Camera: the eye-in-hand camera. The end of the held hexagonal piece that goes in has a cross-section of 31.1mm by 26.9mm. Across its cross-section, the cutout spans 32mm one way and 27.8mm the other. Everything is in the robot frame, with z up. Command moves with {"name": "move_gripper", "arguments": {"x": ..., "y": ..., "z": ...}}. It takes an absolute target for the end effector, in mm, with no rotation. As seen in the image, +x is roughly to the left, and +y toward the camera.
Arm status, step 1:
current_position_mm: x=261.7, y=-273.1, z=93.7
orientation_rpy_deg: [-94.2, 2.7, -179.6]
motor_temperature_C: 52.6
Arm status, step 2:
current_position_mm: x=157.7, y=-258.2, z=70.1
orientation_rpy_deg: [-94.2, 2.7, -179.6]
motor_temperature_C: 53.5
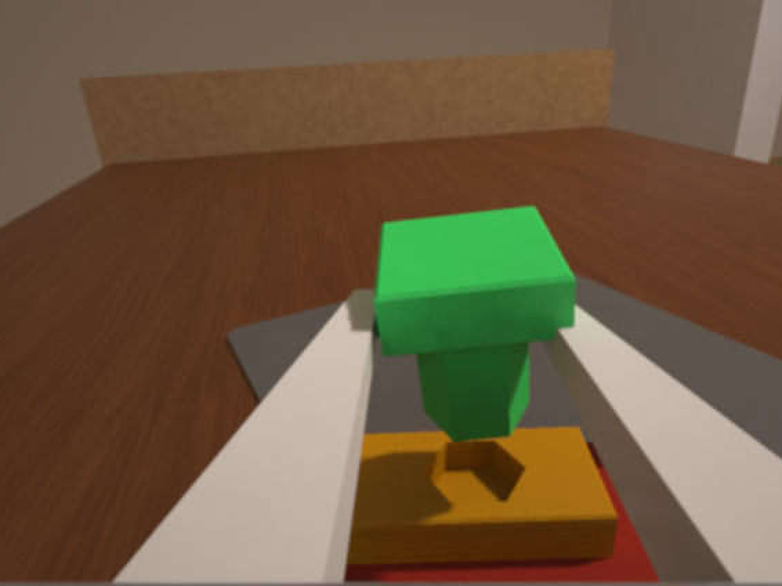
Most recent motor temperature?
53.5 C
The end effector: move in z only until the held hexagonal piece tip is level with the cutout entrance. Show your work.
Now at x=157.7, y=-258.2, z=70.1
Move by x=0.0, y=0.0, z=-22.9
x: 157.7 + 0.0 = 157.7
y: -258.2 + 0.0 = -258.2
z: 70.1 - 22.9 = 47.2
Final answer: {"name": "move_gripper", "arguments": {"x": 157.7, "y": -258.2, "z": 47.2}}
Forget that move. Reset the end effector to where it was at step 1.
{"name": "move_gripper", "arguments": {"x": 261.7, "y": -273.1, "z": 93.7}}
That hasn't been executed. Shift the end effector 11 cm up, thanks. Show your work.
Now at x=157.7, y=-258.2, z=70.1
Move by x=0.0, y=0.0, z=110.0
x: 157.7 + 0.0 = 157.7
y: -258.2 + 0.0 = -258.2
z: 70.1 + 110.0 = 180.1
Final answer: {"name": "move_gripper", "arguments": {"x": 157.7, "y": -258.2, "z": 180.1}}
